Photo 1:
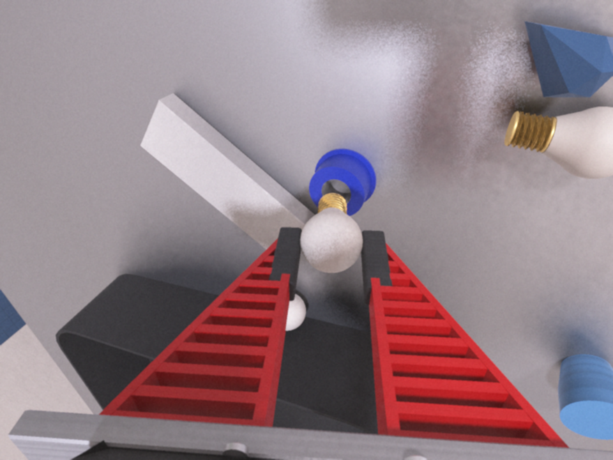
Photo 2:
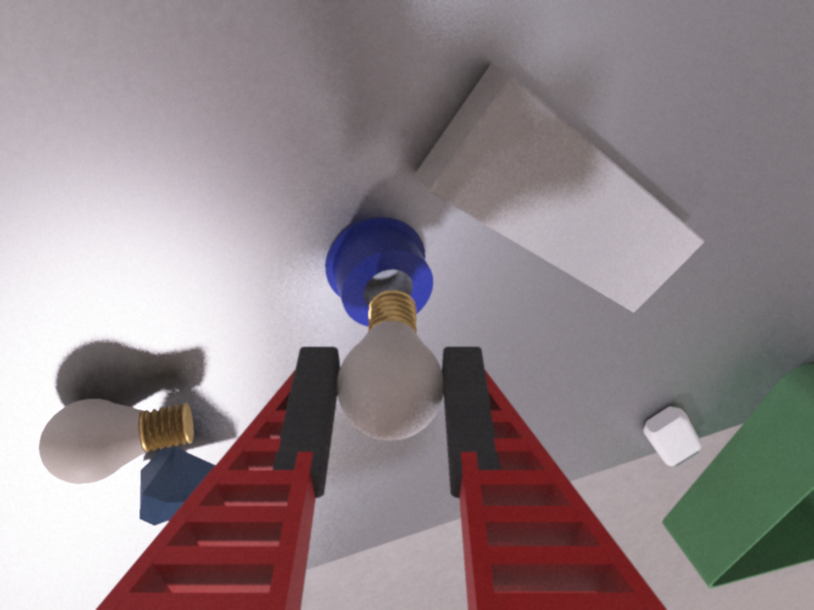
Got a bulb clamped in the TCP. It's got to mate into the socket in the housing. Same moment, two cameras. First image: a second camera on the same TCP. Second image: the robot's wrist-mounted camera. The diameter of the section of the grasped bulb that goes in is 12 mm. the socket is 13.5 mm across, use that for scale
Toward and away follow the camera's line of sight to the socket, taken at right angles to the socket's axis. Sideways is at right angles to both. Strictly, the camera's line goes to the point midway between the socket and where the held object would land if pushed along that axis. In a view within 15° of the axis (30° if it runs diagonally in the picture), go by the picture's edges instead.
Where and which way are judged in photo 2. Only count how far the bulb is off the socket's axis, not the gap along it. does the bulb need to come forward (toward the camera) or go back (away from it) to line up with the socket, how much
back, 1.1 mm
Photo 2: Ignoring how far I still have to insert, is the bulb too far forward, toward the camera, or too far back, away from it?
It's too far forward.
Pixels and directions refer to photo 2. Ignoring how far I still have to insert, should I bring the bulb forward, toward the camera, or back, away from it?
I should bring it back.
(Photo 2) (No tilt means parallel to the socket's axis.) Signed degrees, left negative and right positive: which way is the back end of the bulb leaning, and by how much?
-16.3°
